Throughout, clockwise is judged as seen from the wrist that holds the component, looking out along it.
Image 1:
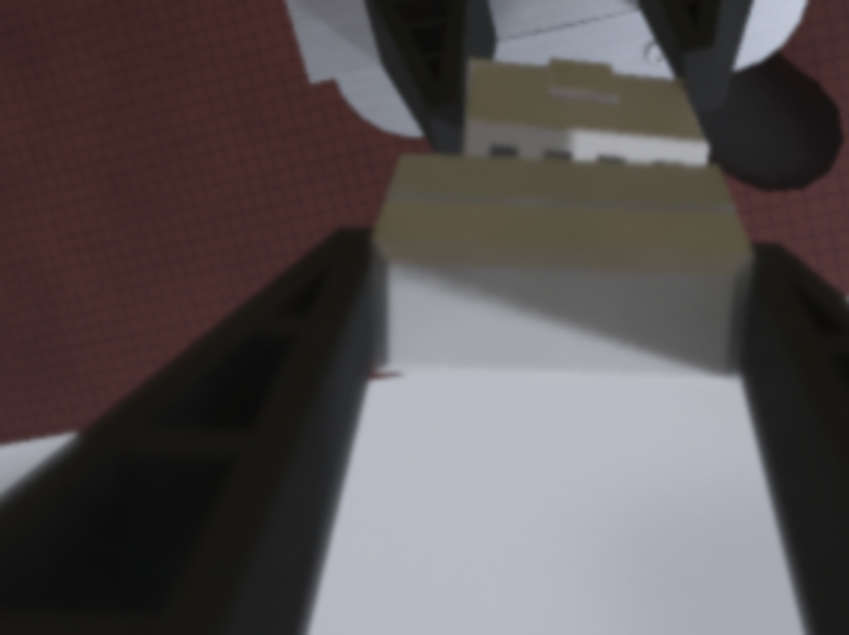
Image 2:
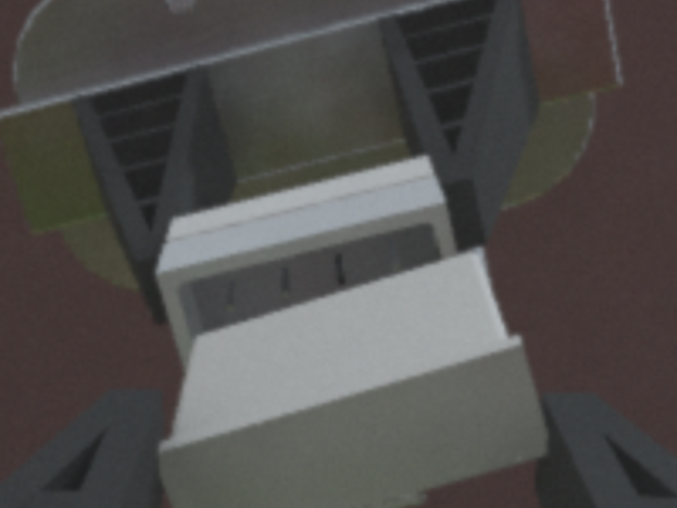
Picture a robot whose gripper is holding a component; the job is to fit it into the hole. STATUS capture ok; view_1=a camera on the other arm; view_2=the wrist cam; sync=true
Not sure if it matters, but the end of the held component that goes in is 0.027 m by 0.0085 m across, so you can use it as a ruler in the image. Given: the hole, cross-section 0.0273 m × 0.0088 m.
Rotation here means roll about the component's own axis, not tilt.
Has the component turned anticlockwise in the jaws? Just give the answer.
yes
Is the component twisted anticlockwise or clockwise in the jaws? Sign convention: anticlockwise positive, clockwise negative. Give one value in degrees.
18
